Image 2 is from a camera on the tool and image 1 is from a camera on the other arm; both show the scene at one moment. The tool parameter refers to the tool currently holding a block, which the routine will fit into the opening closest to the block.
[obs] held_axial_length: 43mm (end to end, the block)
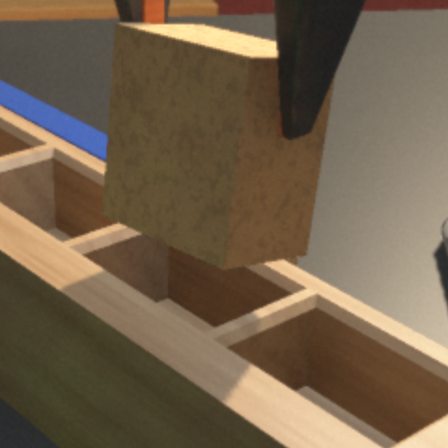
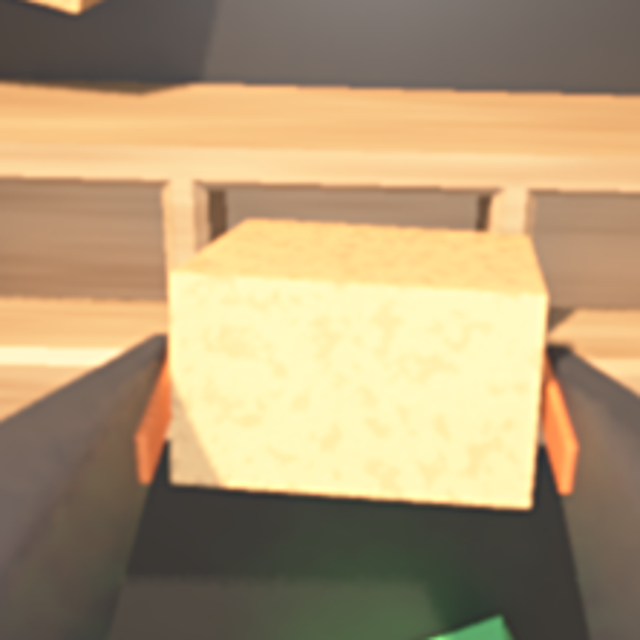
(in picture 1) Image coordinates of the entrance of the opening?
(185, 267)
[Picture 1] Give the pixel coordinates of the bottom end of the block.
(201, 235)
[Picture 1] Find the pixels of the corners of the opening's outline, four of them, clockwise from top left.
(80, 247), (170, 216), (295, 287), (204, 326)
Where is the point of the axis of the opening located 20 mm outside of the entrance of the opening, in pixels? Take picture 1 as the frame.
(188, 188)
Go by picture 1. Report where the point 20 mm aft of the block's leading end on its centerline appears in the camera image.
(211, 147)
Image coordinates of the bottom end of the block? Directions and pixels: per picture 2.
(383, 309)
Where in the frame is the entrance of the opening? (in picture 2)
(349, 280)
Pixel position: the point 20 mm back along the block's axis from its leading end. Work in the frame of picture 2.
(371, 342)
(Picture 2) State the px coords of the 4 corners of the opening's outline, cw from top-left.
(204, 192), (494, 199), (482, 361), (212, 356)
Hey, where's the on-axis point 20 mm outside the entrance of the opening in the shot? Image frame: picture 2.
(346, 330)
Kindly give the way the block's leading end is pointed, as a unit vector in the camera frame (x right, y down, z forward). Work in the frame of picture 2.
[0.07, -0.25, 0.97]
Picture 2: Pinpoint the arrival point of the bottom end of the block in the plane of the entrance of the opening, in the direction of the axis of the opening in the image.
(383, 283)
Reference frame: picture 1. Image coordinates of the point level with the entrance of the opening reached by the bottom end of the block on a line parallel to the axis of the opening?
(199, 276)
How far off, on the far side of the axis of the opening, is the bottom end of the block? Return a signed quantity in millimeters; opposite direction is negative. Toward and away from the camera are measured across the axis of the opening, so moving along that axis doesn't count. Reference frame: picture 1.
-4.4
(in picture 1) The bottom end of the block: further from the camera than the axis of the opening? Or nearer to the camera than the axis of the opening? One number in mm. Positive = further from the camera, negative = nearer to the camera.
-4.4
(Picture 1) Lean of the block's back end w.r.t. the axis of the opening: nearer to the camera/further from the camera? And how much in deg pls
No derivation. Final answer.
11° further
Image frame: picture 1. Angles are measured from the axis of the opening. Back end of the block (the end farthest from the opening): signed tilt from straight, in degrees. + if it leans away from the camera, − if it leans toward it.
11°
